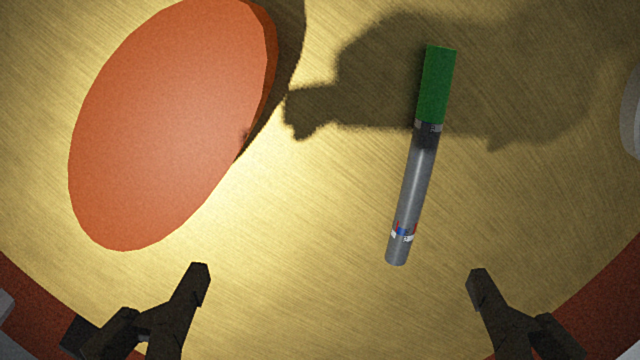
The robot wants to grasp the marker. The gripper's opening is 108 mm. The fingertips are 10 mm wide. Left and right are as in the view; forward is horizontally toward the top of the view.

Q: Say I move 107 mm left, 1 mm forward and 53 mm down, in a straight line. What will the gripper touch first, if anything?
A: The oval plastic block
